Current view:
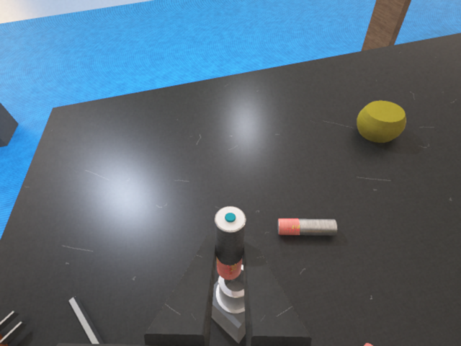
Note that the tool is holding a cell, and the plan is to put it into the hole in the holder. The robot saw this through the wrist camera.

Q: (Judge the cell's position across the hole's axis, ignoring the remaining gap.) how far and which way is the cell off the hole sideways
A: 4.3 mm left
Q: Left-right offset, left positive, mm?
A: 4.3 mm
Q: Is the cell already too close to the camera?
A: No
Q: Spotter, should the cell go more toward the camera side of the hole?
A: Yes
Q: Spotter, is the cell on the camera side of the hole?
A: No
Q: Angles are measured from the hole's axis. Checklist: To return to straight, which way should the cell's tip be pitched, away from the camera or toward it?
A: The tip should be pitched 2° toward the camera.
